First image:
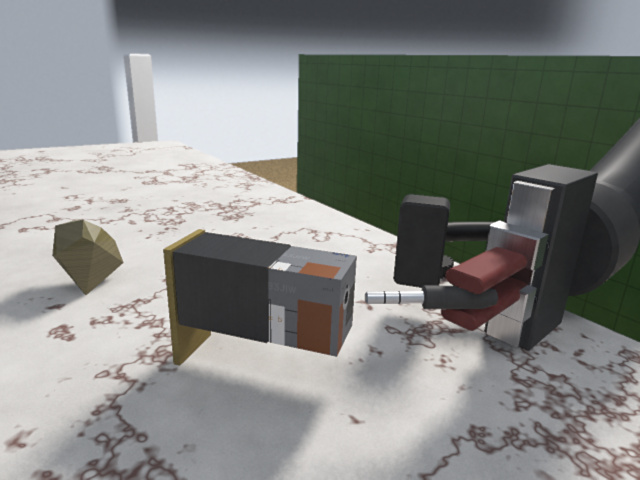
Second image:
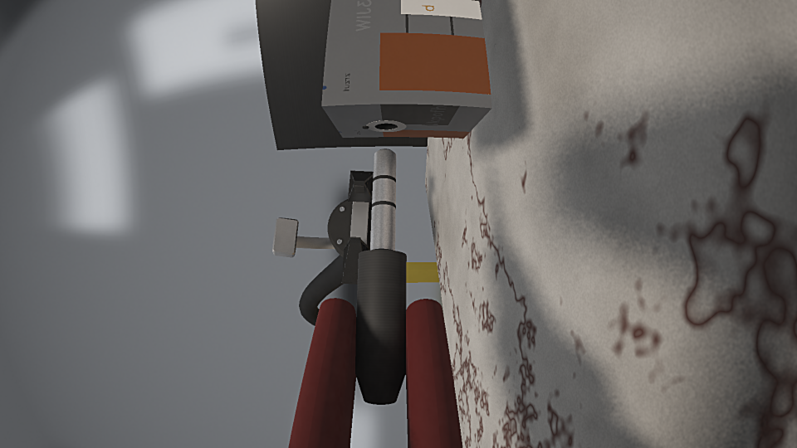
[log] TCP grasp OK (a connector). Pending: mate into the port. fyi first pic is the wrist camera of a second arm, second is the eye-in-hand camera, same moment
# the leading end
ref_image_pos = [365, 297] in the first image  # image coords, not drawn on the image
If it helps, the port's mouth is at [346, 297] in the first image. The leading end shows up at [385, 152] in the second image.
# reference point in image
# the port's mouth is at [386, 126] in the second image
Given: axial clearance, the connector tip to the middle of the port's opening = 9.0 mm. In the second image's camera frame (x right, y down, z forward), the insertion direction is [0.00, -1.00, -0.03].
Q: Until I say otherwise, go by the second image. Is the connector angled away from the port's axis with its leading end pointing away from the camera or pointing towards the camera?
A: away

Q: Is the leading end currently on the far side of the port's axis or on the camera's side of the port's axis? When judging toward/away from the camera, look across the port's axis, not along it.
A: camera's side

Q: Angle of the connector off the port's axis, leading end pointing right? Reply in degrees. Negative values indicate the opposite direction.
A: 1

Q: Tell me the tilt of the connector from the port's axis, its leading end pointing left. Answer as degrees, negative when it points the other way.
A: -1

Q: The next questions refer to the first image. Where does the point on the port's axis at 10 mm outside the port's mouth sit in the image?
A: [365, 301]

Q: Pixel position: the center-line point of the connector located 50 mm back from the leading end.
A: [462, 297]

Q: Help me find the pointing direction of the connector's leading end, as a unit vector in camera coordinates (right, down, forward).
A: [-1.00, 0.00, -0.05]

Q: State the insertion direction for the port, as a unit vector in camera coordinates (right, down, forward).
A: [-0.95, -0.14, 0.27]

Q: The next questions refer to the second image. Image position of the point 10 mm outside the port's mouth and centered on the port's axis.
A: [386, 158]

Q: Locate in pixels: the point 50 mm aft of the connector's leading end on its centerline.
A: [381, 335]

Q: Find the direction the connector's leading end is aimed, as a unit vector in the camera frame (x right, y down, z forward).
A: [0.01, -0.95, 0.32]

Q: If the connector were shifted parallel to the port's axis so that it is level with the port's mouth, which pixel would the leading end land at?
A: [385, 123]

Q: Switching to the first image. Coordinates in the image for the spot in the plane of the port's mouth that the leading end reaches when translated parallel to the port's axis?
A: [347, 294]

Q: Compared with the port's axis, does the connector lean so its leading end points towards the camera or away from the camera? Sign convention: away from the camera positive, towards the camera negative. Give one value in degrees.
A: -18

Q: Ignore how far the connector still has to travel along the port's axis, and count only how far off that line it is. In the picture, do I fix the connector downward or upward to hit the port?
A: Fix it downward in the picture.
